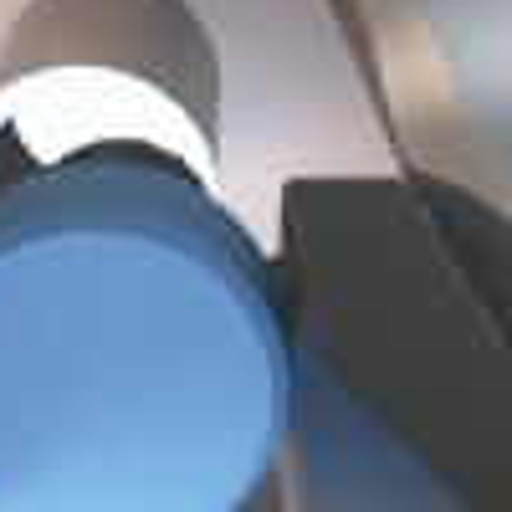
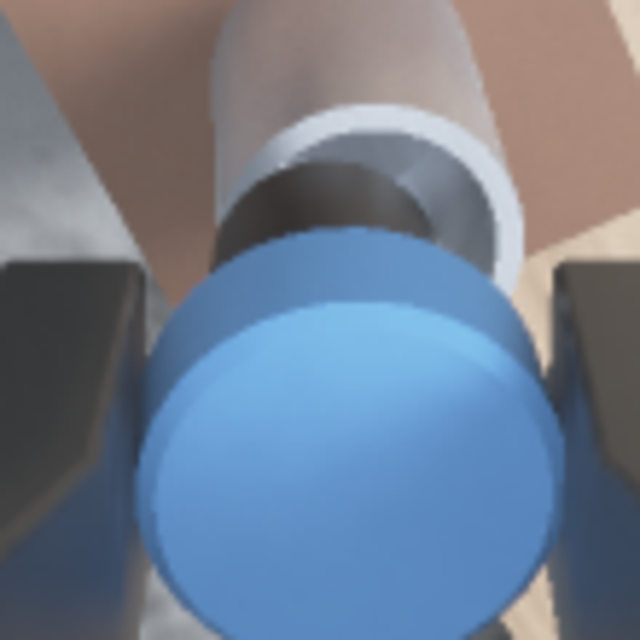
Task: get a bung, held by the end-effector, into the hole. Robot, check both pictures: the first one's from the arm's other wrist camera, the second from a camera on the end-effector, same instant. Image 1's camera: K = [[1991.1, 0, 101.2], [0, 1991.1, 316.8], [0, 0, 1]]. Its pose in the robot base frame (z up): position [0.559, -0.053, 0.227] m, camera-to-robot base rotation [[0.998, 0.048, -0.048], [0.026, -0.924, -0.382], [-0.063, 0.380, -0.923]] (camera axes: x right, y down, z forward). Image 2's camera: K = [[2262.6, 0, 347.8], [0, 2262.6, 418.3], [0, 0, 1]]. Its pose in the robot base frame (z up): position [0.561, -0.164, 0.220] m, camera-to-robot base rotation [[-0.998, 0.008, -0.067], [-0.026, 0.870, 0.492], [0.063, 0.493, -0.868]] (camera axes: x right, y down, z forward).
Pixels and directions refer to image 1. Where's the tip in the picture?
(122,230)
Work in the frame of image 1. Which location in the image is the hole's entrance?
(81,198)
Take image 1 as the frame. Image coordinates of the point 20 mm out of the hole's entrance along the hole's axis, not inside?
(59,298)
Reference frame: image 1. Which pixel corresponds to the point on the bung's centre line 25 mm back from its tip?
(100,370)
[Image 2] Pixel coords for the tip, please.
(324,264)
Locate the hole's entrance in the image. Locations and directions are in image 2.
(371,248)
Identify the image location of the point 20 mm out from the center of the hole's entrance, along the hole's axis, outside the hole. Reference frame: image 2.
(396,398)
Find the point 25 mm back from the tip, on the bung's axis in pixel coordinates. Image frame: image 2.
(350,468)
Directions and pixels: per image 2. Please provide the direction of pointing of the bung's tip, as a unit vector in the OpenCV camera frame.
[-0.06, -0.49, 0.87]
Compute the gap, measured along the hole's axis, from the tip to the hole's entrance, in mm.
4.2 mm
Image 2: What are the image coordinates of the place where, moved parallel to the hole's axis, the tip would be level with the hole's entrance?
(321,236)
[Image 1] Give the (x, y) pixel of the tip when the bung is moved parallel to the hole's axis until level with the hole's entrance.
(125,211)
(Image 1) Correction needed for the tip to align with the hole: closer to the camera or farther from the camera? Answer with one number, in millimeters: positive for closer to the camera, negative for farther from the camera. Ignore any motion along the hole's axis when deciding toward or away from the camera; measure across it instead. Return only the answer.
0.4
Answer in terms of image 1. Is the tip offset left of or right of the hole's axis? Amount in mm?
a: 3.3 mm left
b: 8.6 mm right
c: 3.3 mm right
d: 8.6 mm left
c
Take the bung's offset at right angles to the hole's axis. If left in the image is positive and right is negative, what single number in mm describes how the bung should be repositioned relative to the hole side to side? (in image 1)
+3.3 mm
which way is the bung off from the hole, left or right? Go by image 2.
left
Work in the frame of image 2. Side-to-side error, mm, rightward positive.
-3.1 mm
